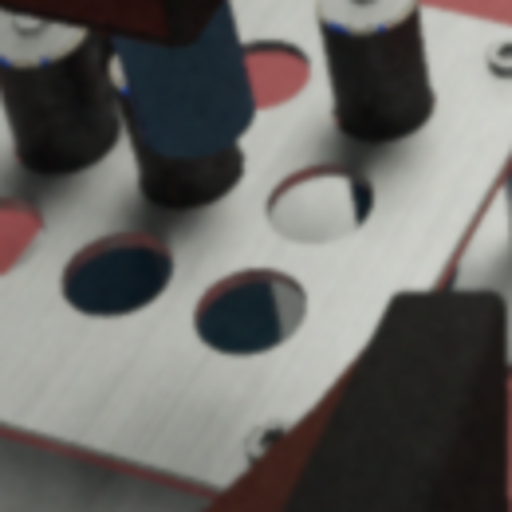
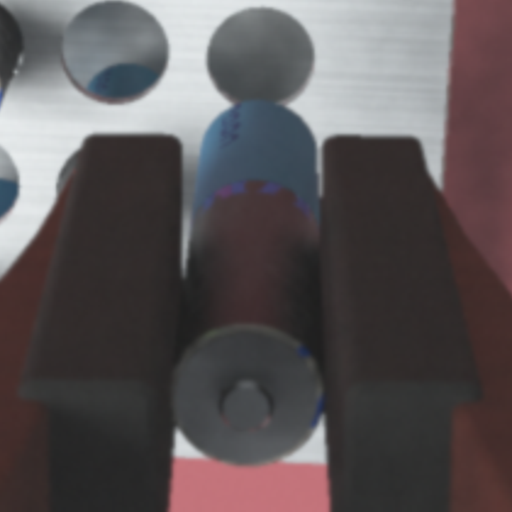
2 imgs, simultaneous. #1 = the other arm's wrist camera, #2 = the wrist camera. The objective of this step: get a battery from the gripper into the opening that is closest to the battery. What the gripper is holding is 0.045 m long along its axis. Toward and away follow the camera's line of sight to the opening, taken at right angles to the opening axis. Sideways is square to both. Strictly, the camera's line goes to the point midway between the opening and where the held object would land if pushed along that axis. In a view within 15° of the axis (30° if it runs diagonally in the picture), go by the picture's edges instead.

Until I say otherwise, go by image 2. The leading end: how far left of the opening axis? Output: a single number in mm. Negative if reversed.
0.2

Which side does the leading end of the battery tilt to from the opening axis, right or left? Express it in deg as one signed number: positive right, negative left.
1

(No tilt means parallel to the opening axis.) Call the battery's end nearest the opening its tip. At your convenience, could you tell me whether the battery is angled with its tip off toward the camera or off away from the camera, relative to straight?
Toward

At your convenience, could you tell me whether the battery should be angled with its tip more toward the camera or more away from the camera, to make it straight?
Away

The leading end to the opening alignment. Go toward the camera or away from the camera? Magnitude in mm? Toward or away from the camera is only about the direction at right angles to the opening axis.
Toward, 0.7 mm
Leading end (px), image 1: [198, 120]
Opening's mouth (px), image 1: [250, 311]
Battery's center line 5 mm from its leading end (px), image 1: [188, 79]
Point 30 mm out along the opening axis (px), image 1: [197, 95]
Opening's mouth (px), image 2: [260, 59]
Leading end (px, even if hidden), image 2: [259, 154]
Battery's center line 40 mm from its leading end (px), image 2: [248, 370]
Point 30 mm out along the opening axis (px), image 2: [261, 161]
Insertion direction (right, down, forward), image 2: [0.00, -0.19, 0.98]
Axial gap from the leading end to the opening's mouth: 26.4 mm
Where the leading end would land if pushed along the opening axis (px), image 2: [258, 65]
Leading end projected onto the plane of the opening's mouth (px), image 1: [245, 308]

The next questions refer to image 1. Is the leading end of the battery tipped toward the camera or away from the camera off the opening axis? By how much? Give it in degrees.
Toward, 2 degrees
